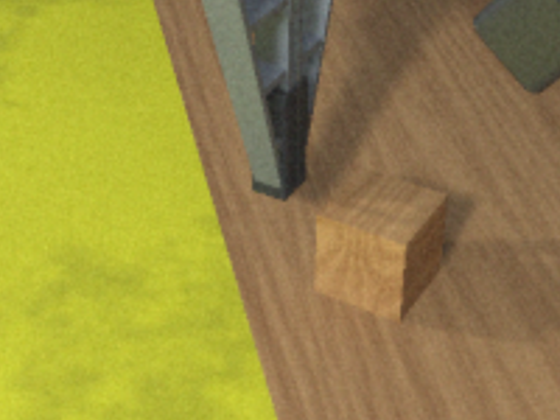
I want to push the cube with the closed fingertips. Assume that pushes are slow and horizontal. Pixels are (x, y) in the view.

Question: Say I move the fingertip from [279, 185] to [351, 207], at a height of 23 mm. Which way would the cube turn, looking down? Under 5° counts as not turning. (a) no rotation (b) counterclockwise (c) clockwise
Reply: a
